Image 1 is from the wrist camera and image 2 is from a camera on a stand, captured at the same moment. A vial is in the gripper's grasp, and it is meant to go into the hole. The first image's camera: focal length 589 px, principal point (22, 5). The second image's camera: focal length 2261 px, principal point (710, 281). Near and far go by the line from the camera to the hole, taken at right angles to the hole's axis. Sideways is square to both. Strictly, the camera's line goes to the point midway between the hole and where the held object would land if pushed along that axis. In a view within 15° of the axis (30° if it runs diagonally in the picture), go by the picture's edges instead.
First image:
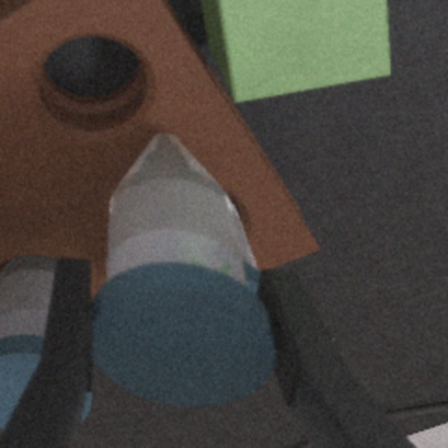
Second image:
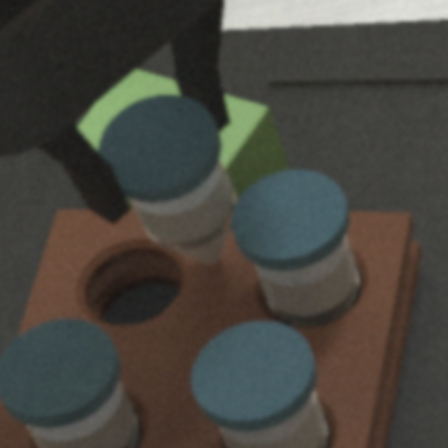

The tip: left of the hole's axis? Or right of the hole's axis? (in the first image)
right

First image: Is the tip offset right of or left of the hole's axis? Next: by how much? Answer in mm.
16.6 mm right

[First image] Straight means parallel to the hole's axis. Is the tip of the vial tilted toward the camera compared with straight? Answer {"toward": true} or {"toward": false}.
{"toward": true}

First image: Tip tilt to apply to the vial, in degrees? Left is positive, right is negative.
+5.7°

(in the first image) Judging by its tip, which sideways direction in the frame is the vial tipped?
Right

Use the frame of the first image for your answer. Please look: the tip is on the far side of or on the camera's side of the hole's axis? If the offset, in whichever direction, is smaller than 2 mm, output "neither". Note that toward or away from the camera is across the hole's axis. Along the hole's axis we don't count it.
far side

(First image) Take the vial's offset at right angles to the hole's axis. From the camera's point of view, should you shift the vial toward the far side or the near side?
The near side
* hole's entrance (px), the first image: (92, 89)
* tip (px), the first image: (165, 143)
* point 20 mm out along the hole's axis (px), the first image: (94, 133)
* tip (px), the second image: (211, 254)
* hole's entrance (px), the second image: (131, 281)
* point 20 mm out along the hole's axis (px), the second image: (113, 239)
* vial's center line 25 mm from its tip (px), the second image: (188, 208)
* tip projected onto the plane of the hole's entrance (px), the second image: (213, 260)
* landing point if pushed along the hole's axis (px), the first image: (163, 137)
